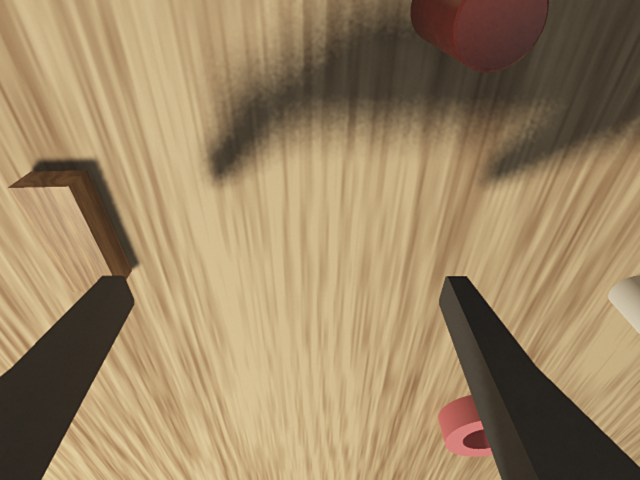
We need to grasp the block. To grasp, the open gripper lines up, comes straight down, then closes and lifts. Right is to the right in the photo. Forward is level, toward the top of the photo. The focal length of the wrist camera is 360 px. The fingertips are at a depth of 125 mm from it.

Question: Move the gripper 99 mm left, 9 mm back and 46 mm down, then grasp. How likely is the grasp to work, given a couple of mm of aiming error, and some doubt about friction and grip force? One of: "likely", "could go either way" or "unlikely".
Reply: likely

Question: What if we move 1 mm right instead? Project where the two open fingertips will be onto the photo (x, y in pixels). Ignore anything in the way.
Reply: (132, 288) and (444, 288)

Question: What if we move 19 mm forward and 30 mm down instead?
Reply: (146, 196) and (430, 197)

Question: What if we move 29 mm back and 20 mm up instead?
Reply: (132, 388) and (441, 387)

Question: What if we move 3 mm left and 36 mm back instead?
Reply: (149, 352) and (417, 351)

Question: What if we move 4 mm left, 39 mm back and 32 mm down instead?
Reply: (175, 299) and (399, 299)
